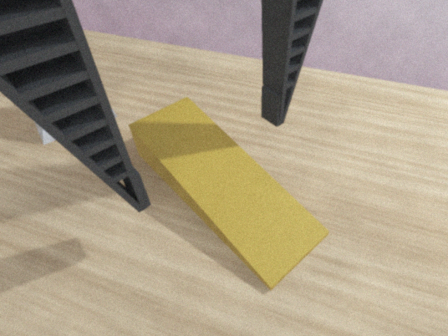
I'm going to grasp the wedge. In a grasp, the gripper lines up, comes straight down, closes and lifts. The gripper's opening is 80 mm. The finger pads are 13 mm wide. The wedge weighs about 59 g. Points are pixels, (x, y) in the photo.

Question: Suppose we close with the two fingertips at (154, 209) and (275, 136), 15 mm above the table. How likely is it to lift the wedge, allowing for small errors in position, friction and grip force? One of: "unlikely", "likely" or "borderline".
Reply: borderline
